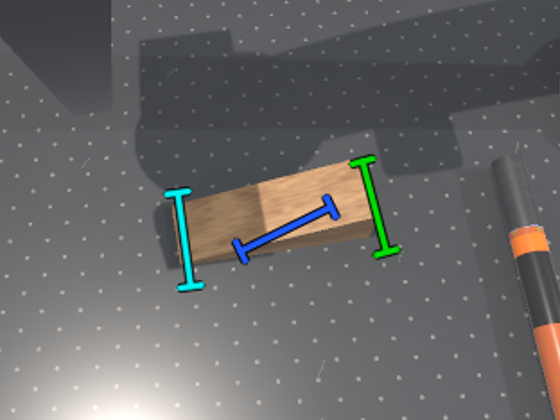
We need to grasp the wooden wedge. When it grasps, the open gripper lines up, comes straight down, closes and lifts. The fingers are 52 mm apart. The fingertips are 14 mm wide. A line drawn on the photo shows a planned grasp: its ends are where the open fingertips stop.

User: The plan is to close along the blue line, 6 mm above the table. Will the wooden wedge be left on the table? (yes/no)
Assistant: yes
